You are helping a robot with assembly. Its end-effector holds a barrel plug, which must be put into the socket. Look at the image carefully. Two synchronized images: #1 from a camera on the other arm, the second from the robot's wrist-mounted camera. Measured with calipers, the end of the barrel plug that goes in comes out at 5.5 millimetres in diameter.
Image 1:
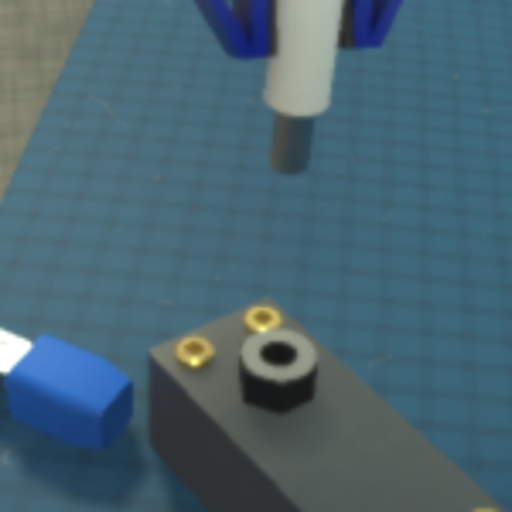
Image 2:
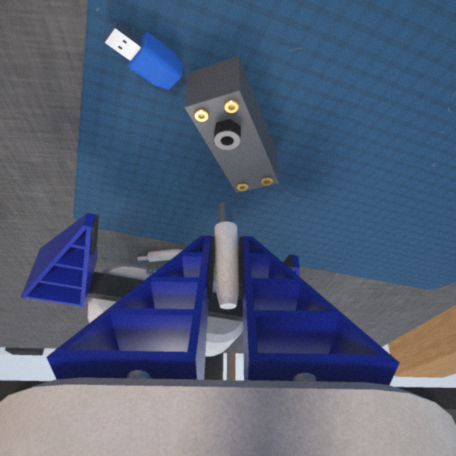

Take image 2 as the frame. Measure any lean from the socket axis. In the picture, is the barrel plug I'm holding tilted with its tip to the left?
Yes
